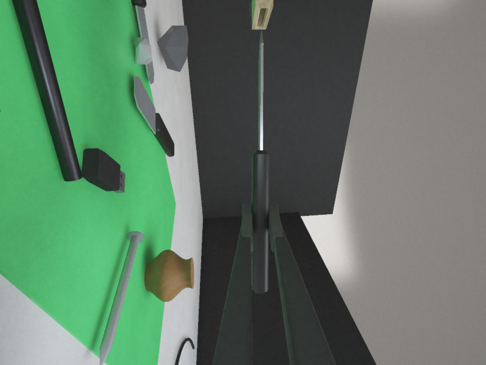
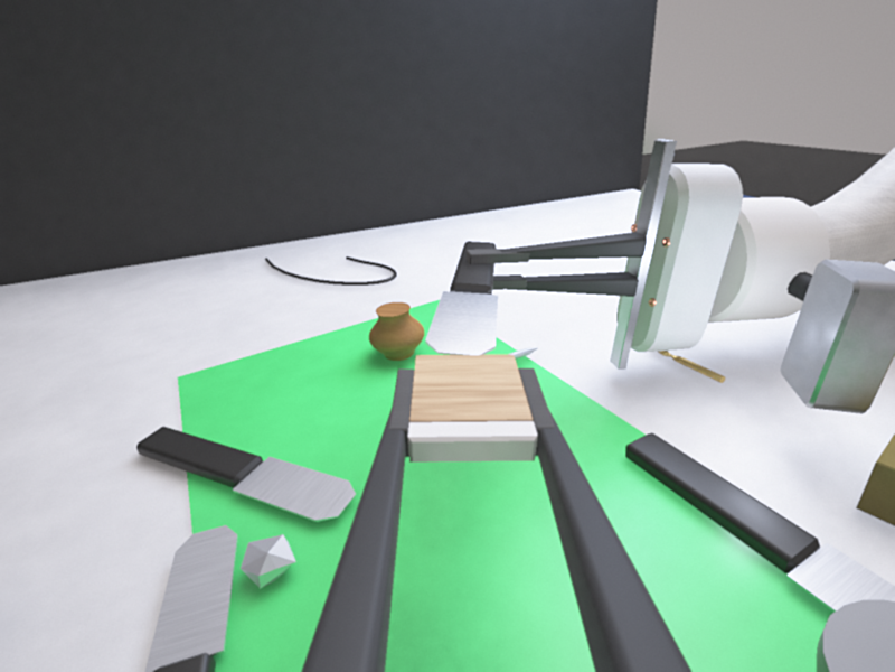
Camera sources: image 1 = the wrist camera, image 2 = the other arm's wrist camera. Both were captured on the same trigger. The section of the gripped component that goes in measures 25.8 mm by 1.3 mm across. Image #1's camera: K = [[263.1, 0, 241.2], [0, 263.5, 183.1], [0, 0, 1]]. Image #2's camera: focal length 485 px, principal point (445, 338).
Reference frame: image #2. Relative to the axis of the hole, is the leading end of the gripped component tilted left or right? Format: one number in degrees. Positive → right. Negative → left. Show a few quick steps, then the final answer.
Leading end at (458, 354)
50 mm back along its center line: (468, 302)
If it were straight, that would be at (454, 302)
The difference has a component of 14.2 px right
At about 2.24 px/mm, that's 14.2 / 2.24 = 6.3 mm
Its rear end leans asin(6.3 / 50) = 7° that way, so its leading end points left
Answer: -7
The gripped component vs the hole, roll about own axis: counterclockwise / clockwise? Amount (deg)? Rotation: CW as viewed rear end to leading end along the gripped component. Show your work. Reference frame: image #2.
Across its leading end, its midline runs from (438, 352) to (478, 356)
Matched to the hole, that would run from (438, 353) to (478, 355)
So it's rolled about 2° counterclockwise
Answer: counterclockwise, 2°
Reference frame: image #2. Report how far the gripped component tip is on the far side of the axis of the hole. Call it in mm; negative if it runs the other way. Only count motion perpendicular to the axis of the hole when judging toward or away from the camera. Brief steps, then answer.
Image #2: leading end at (458, 354), hole at (464, 365)
Image #1: leading end at (260, 37), hole at (261, 19)
Let g be the gap along the axis, d the offset away from image #2's camera, and s the offset to the right in image #2
s ≈ -2.0 mm
In image #2 it looks 4.1 mm out along the axis: 0.49 g - 0.87 d - 0.01 s = 4.1
In image #1 it looks 8.1 mm out along the axis: 0.95 g - 0.05 d - 0.31 s = 8.1
Solving: g = 7.9 mm, d = -0.3 mm
Answer: -0.3
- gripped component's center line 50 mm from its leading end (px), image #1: (260, 131)
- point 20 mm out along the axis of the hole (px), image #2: (462, 339)
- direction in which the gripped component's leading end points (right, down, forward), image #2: [-0.12, 0.43, -0.89]
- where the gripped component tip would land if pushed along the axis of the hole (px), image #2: (458, 365)
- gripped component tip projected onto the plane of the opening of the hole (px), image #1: (261, 20)
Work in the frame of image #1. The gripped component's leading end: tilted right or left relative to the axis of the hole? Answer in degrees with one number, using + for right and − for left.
-1
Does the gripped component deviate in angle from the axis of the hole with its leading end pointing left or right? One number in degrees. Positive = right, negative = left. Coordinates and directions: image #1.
-1
